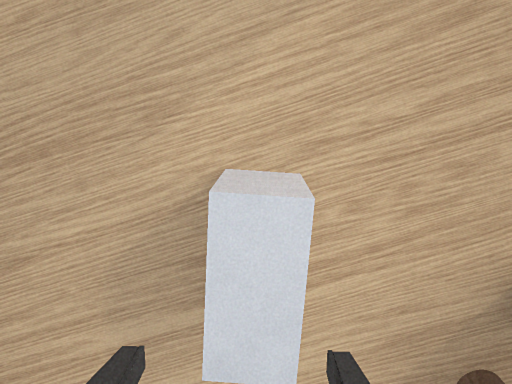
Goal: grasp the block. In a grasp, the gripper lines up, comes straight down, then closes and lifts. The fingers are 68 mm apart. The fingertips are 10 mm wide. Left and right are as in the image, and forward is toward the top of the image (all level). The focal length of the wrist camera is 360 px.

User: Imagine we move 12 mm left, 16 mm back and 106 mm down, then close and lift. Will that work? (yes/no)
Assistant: no

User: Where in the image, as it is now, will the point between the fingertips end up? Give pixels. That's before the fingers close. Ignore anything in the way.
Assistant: [231, 275]

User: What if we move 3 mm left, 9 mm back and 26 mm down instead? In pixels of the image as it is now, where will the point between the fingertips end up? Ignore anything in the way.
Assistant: [234, 337]

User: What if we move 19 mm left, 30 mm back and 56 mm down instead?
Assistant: [209, 337]

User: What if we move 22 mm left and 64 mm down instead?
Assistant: [204, 280]

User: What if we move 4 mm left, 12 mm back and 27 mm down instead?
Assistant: [232, 341]

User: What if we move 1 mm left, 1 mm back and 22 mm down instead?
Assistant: [237, 325]

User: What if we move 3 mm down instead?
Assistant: [236, 352]

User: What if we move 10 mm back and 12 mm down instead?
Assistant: [238, 360]
